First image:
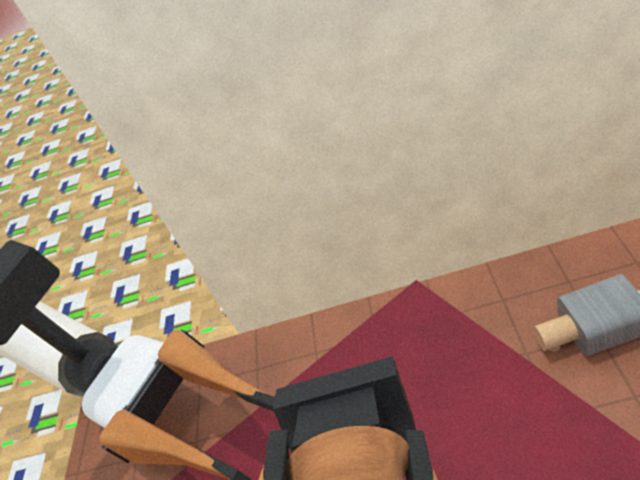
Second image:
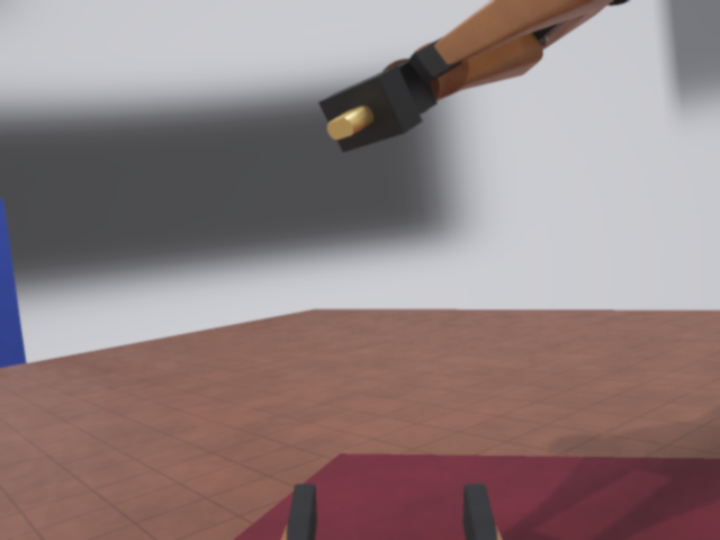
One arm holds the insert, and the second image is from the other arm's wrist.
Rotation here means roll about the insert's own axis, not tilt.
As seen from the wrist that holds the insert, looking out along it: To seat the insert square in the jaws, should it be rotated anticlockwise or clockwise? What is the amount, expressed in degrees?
Clockwise, 17.9 degrees
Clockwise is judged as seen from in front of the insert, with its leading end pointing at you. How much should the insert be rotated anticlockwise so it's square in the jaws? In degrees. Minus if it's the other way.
+17.9
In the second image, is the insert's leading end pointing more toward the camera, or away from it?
Toward
